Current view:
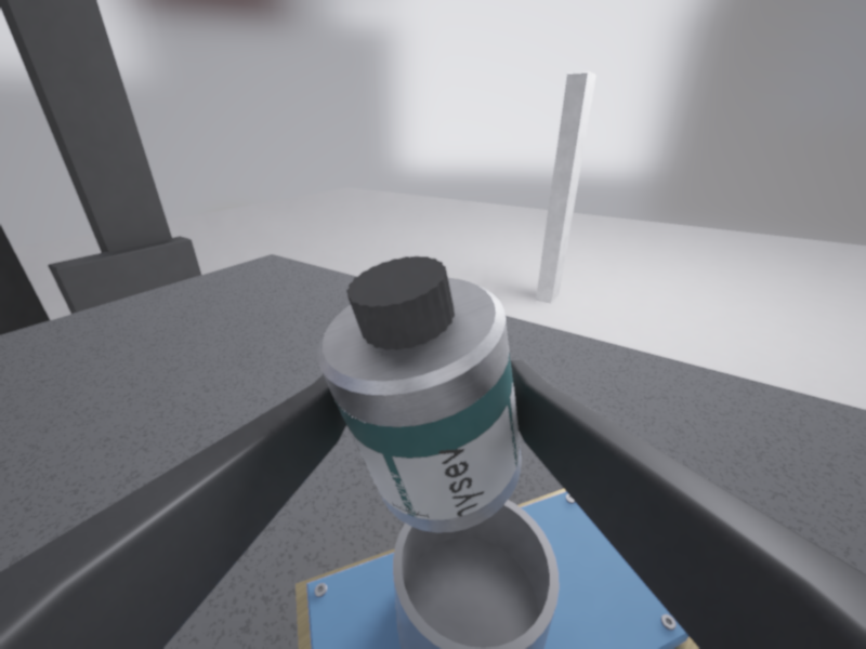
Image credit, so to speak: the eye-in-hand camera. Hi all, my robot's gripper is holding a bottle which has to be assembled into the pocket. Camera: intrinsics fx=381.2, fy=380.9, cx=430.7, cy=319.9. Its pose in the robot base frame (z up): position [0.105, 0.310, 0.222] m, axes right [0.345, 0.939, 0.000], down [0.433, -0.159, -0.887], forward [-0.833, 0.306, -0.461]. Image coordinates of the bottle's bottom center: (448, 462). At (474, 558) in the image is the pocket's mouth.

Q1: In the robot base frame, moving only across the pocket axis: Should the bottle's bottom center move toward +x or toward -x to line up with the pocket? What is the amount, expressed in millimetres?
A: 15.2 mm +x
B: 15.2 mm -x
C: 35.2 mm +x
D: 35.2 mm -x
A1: A
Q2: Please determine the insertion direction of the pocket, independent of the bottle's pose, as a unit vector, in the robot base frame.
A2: [0.00, 0.00, -1.00]
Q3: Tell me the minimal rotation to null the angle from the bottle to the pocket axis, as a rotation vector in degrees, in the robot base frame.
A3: [-13, -2, 0]
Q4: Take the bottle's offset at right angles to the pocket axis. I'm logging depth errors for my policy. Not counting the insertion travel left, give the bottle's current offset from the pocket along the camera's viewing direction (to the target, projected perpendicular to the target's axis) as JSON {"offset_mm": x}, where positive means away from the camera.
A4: {"offset_mm": 11.5}
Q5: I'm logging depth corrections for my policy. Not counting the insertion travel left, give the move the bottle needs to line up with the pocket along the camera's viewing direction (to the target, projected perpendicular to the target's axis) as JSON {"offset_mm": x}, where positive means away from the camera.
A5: {"offset_mm": -11.5}
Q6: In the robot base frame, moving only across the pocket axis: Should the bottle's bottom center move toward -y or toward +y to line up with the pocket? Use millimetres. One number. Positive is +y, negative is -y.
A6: 4.4
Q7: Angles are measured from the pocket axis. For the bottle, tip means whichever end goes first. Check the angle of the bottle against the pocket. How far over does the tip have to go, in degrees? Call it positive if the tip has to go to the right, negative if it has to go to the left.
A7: -10.6°
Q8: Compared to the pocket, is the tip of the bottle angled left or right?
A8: Right.
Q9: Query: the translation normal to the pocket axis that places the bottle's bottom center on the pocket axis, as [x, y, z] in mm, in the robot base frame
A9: [15.2, 4.4, 0.0]
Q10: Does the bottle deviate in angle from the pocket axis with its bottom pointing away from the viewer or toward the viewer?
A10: Away
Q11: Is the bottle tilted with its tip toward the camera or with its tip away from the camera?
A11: It's tilted 7.4° with its tip away from the camera.
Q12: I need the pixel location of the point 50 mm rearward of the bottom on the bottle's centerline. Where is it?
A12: (415, 347)
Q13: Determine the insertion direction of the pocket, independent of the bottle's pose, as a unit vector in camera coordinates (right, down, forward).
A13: [0.00, 0.89, 0.46]
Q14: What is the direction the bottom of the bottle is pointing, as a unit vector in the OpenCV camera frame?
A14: [0.20, 0.82, 0.54]
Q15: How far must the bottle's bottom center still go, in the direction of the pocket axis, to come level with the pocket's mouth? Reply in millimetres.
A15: 33.0 mm
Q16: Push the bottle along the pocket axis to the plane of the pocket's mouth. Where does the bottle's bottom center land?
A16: (446, 524)
